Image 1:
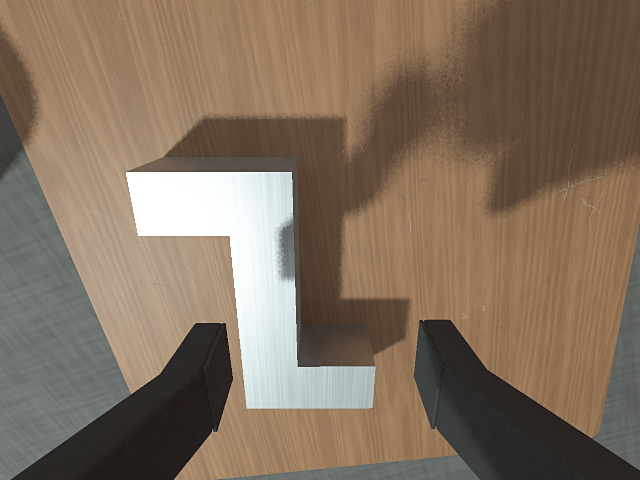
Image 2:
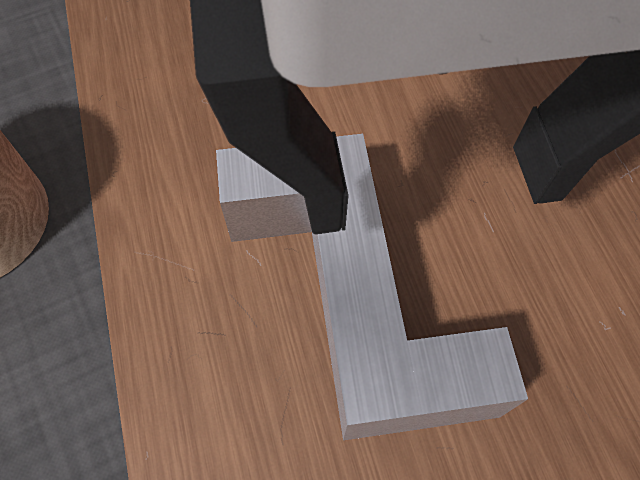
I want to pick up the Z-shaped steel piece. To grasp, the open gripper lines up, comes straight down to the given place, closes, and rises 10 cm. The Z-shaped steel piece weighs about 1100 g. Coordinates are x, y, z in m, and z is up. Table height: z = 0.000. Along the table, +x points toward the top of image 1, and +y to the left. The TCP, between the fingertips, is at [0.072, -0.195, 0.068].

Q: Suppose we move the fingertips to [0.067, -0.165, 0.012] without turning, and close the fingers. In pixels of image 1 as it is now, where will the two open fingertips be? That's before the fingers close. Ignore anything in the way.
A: [192, 281] and [318, 279]

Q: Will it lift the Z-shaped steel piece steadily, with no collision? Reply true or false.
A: true
